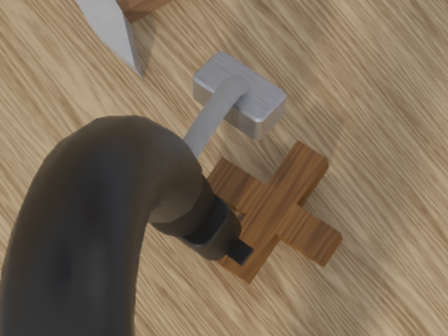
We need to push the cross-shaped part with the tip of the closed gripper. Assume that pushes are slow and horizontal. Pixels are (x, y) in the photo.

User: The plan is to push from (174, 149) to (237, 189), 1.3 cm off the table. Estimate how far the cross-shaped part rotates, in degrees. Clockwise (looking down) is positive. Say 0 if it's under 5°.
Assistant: 0
